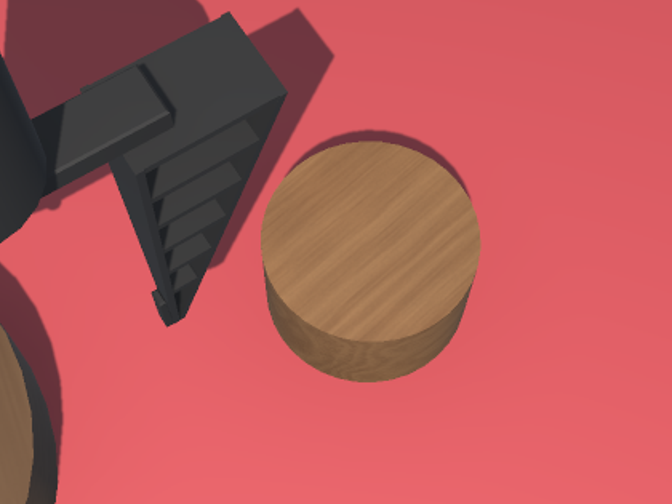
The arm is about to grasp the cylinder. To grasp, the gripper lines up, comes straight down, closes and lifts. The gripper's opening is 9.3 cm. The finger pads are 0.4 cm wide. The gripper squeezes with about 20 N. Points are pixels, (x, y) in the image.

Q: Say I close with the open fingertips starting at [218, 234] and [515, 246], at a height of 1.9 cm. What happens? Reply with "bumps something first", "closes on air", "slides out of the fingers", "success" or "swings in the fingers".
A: success
